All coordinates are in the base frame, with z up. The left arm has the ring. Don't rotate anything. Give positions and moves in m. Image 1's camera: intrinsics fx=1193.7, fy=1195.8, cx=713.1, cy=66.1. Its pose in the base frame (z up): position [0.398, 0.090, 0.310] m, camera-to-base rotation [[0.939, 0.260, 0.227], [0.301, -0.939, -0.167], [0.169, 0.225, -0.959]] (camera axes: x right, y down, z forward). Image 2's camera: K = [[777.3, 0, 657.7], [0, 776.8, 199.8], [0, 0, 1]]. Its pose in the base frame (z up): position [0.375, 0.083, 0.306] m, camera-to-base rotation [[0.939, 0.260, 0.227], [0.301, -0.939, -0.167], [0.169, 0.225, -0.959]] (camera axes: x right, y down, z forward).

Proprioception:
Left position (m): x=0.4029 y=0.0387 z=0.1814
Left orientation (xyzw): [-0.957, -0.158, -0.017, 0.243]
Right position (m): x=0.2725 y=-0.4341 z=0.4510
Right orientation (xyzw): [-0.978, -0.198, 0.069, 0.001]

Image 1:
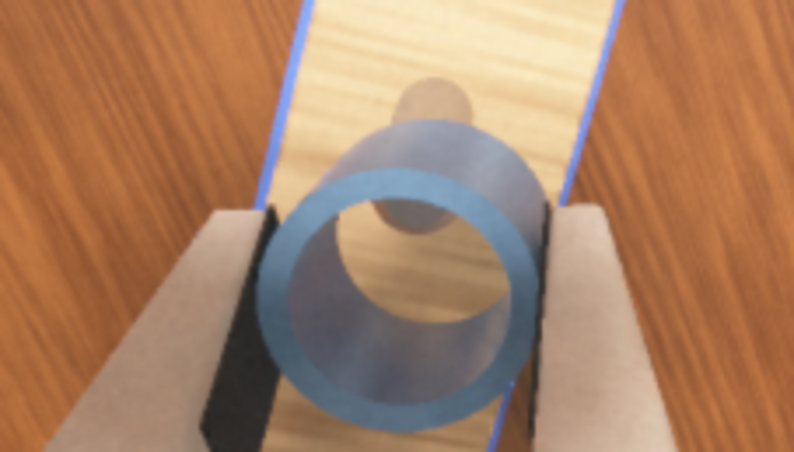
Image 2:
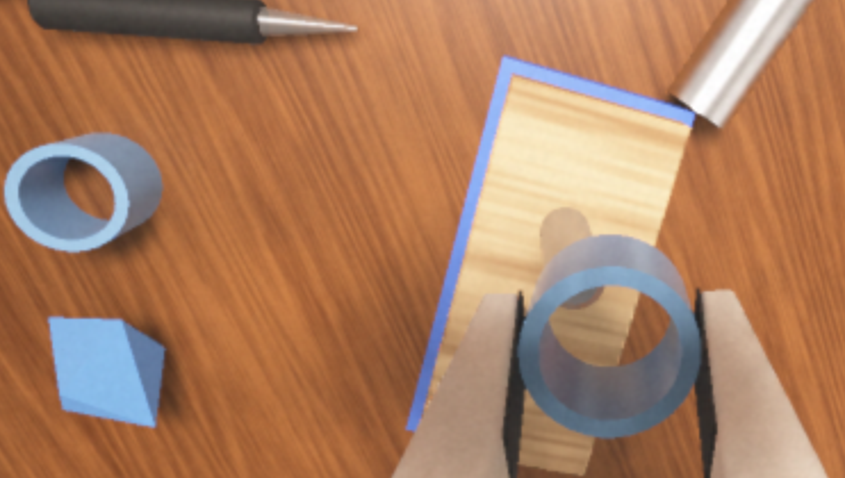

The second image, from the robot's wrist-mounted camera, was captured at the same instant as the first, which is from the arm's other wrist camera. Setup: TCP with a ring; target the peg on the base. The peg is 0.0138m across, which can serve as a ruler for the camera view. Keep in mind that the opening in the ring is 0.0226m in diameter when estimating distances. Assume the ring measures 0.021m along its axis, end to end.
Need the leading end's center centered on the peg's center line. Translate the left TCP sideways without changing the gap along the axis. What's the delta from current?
x=-0.0024 y=-0.0066 z=0.0000
